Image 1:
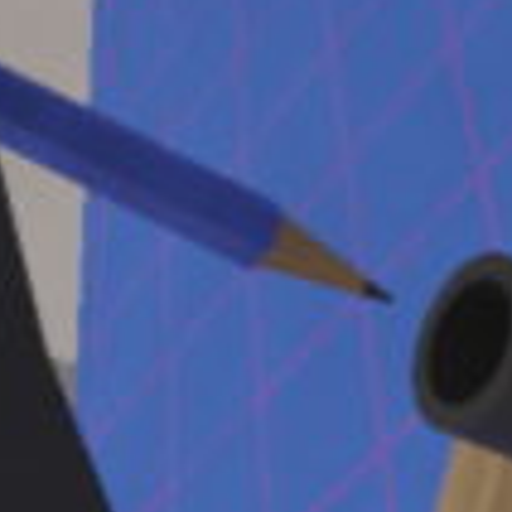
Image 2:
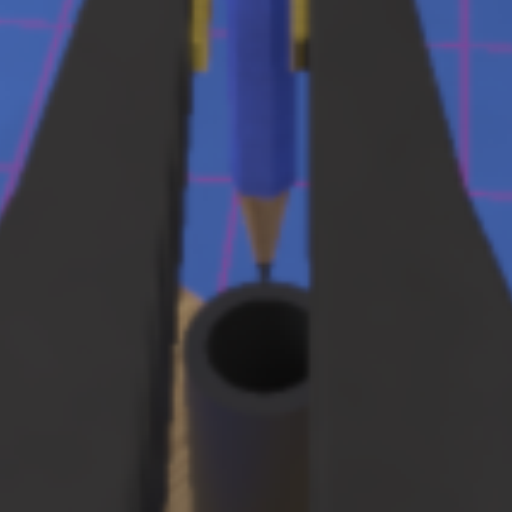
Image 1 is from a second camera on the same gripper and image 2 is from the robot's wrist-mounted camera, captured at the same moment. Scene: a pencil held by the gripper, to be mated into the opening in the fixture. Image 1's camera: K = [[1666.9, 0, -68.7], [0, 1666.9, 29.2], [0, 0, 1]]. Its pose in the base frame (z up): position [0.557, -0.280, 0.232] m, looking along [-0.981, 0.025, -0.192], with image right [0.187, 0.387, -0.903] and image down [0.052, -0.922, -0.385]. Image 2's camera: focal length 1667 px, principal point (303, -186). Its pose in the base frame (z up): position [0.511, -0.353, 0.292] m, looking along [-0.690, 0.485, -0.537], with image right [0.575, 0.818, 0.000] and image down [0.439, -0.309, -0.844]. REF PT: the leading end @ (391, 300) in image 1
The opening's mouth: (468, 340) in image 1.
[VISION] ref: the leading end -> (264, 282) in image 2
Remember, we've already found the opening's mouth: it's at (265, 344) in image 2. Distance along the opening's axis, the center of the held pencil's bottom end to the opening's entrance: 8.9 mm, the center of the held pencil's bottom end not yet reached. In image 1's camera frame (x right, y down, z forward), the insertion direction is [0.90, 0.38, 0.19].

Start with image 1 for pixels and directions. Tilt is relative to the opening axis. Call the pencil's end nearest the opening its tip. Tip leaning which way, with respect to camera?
Toward the camera.

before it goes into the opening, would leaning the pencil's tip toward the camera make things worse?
yes

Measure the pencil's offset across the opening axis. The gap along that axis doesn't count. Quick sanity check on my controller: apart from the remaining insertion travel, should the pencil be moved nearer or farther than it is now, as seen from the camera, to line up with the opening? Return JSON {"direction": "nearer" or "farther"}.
{"direction": "nearer"}

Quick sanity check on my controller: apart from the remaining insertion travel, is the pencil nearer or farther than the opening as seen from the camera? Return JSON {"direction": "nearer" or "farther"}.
{"direction": "farther"}

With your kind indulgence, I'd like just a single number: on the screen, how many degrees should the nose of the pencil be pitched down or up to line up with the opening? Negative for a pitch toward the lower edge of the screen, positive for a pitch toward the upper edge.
+4°
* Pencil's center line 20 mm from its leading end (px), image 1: (215, 212)
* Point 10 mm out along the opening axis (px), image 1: (383, 305)
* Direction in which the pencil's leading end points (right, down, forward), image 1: [0.89, 0.45, 0.10]
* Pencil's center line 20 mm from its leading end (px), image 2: (262, 137)
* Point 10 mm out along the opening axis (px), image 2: (264, 284)
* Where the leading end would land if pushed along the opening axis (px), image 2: (265, 336)
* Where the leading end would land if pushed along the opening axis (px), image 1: (466, 331)
